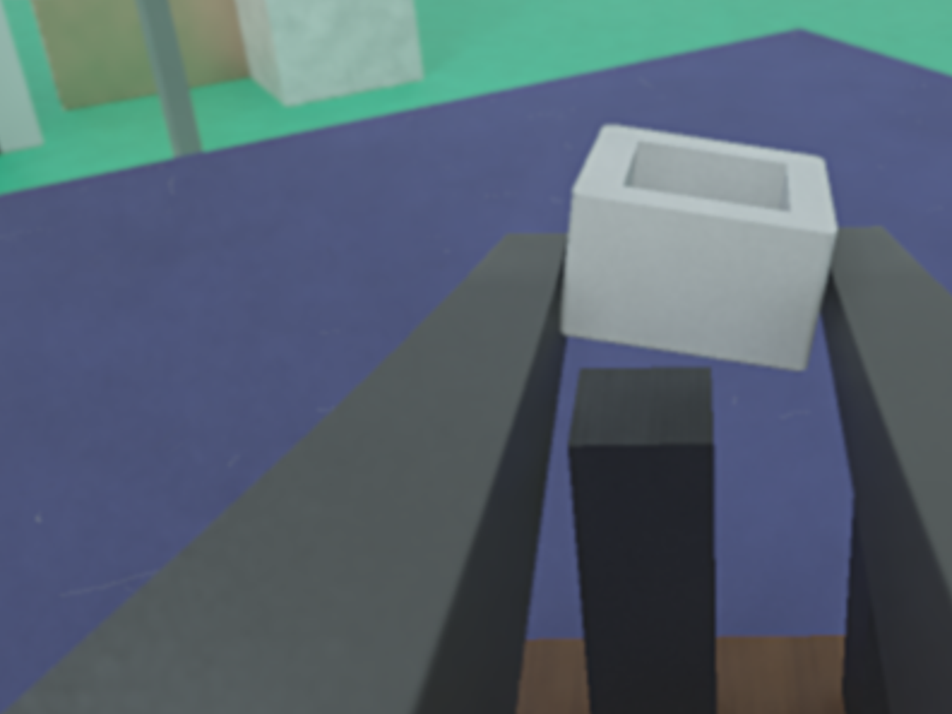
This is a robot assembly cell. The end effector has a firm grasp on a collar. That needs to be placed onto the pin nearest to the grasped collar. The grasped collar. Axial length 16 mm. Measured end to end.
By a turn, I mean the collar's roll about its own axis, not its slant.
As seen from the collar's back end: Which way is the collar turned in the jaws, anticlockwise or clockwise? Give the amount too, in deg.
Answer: 3.3 degrees clockwise
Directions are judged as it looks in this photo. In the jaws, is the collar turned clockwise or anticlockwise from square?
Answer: clockwise
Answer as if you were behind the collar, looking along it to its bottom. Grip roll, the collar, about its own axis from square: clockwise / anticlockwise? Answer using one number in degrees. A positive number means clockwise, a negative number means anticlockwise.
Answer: 3.3
